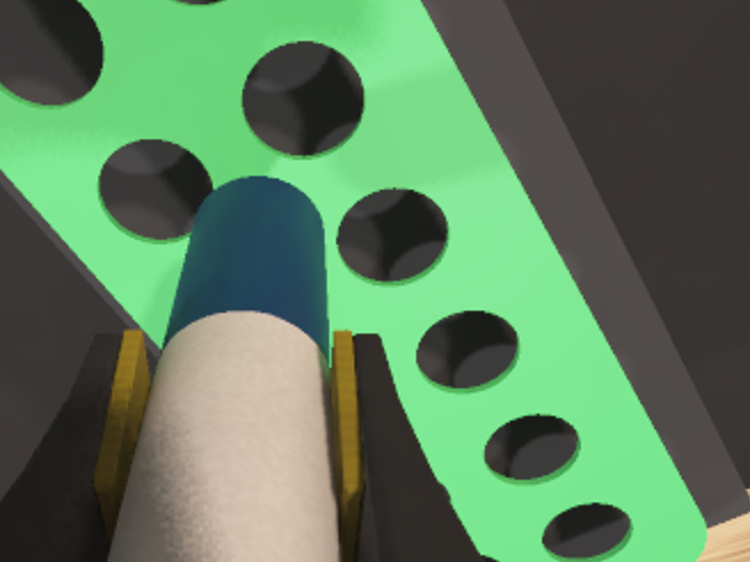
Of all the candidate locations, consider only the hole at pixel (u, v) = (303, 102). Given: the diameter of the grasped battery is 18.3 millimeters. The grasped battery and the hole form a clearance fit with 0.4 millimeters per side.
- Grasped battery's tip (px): [258, 234]
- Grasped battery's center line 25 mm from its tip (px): [248, 340]
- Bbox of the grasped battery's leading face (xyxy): [193, 174, 324, 289]
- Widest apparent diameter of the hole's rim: 123 px
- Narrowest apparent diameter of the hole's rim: 118 px
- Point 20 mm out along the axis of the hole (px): [306, 153]
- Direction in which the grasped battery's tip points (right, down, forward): [0.02, -0.50, 0.87]
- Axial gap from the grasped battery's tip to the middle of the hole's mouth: 2.05 cm
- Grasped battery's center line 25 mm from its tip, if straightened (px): [253, 339]
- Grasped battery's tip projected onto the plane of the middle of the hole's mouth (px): [262, 174]
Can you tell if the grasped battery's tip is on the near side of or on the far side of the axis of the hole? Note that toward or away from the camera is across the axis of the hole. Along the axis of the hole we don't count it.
Far side
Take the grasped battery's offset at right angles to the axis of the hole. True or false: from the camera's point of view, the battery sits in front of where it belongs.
False
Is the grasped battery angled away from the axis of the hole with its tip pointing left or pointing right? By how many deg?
1.3° right
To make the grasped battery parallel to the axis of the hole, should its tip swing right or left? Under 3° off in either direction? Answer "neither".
neither
